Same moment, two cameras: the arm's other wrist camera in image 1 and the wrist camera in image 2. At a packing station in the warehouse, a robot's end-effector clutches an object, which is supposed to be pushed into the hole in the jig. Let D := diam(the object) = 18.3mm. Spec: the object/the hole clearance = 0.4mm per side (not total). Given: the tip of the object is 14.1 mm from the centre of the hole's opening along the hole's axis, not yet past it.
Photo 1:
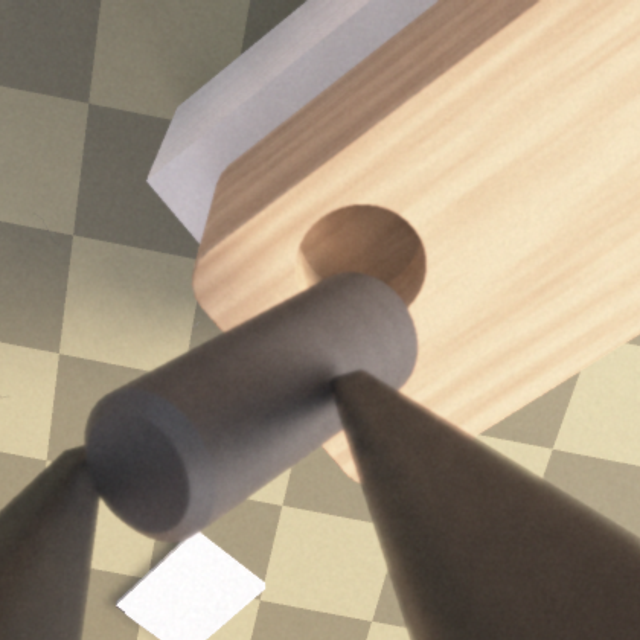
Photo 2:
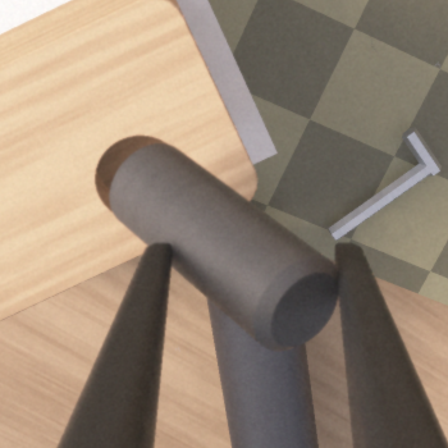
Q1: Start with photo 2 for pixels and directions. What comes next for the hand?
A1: Tilt the object's tail end 27° left and 14° to the near side, pivoting on its tip. Move the object 1 mm left and 4 mm to the far side. Then slide it straight in.
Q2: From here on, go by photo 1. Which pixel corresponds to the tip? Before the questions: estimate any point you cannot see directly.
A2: [365, 332]
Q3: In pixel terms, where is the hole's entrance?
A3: [360, 267]
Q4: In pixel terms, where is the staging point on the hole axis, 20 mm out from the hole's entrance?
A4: [362, 323]
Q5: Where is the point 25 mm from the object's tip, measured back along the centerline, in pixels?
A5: [266, 394]
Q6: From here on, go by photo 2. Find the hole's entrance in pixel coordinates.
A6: [140, 179]
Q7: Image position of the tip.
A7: [145, 182]
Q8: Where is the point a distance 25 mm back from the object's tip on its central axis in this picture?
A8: [217, 239]
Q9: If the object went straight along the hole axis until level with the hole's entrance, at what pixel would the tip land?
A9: [141, 160]
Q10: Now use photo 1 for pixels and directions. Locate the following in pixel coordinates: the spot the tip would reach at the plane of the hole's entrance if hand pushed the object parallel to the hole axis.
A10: [363, 293]
